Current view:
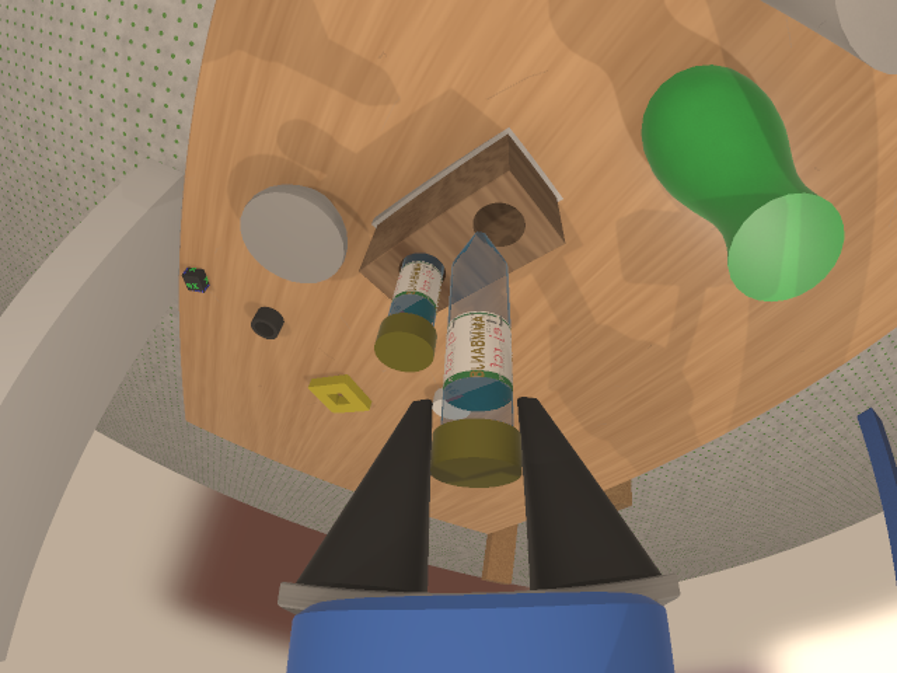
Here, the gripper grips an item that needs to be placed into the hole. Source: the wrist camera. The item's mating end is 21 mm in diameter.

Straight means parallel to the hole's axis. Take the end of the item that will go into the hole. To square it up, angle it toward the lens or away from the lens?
Away from the lens
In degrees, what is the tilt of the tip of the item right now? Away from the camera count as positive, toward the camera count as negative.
-7°
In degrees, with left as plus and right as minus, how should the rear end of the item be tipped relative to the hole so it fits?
+3°
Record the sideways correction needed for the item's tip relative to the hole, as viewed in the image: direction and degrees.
Right, 3°
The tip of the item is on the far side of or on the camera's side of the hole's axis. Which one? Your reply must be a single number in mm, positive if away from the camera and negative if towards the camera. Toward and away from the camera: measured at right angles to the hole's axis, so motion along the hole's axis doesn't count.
-9
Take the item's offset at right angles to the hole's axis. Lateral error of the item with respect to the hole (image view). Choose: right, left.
Left
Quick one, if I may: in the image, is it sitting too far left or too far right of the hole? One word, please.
left
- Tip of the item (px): (480, 236)
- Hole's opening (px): (499, 225)
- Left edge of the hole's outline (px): (472, 224)
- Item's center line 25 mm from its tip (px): (479, 281)
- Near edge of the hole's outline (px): (500, 202)
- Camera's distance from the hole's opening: 20.5 cm
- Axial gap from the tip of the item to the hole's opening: 23 mm
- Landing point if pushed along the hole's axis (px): (482, 208)
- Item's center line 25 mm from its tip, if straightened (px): (476, 275)
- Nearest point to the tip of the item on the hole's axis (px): (498, 255)
